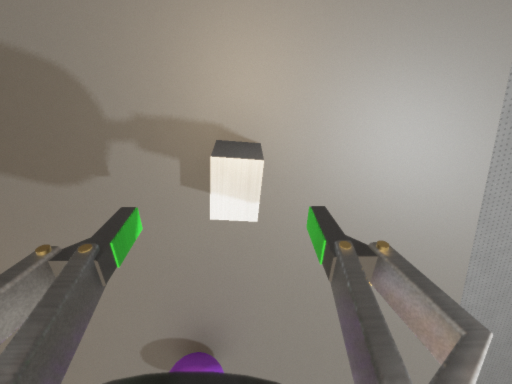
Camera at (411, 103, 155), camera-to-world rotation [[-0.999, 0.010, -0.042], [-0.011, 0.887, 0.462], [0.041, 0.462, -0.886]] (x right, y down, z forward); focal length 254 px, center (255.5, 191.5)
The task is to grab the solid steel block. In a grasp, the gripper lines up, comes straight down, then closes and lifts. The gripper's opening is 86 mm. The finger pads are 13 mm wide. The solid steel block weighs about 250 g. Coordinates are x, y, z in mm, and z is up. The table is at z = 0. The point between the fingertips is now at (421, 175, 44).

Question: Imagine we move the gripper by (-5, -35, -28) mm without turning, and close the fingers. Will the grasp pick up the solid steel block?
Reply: No.
